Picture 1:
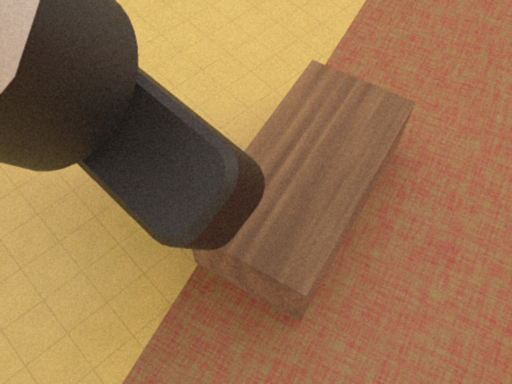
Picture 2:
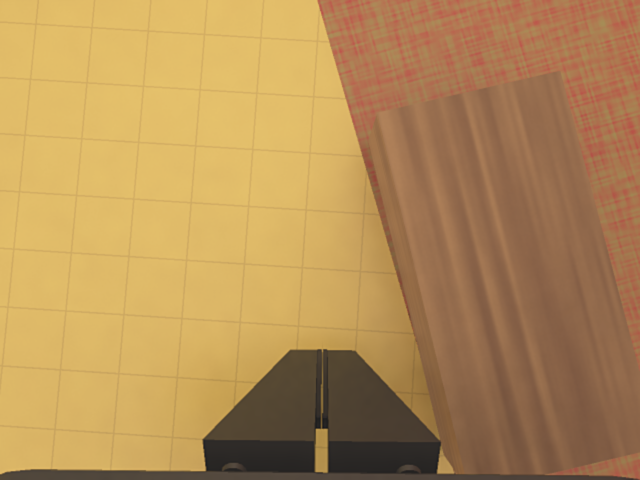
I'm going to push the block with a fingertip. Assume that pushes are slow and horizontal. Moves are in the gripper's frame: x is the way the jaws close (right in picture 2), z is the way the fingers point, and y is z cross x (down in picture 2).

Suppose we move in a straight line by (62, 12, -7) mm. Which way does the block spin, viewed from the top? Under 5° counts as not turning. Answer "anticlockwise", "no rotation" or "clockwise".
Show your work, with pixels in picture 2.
The push goes from (322, 354) to (536, 404).
In picture 2, it goes mostly right.
The center of mass is at (497, 276).
The push's line passes below the center of mass.
Pushing right, below the center of mass, turns it counterclockwise.
Answer: anticlockwise

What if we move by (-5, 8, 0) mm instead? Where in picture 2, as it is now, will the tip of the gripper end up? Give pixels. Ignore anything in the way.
(303, 376)
